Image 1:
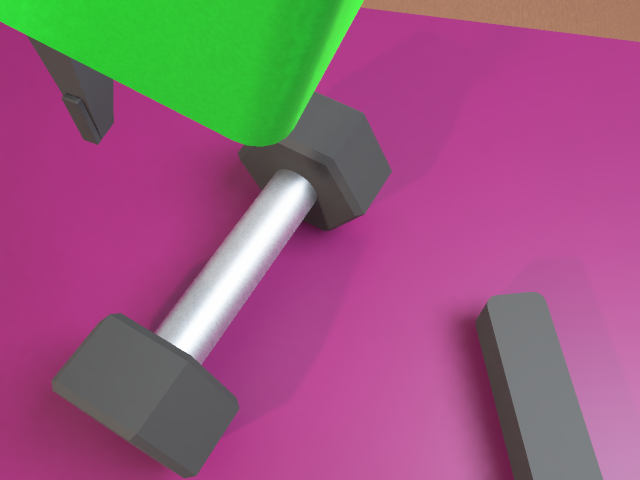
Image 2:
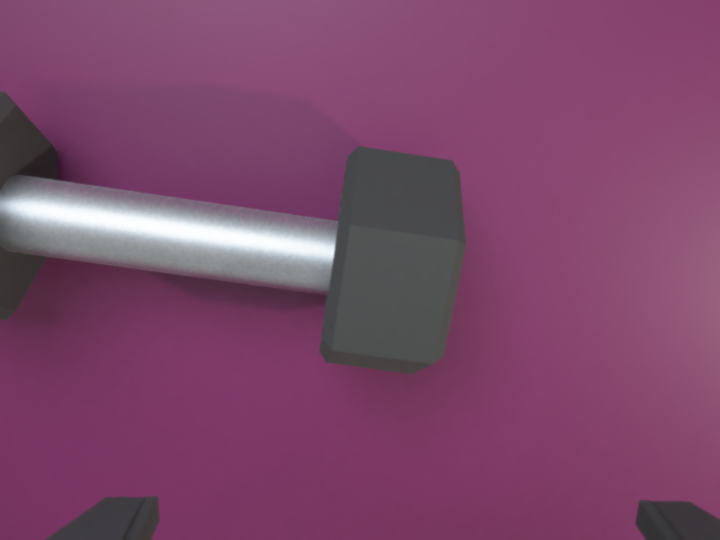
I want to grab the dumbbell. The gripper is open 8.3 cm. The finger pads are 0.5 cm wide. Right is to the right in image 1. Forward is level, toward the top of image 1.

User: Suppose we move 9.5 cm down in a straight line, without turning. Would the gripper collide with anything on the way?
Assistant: No
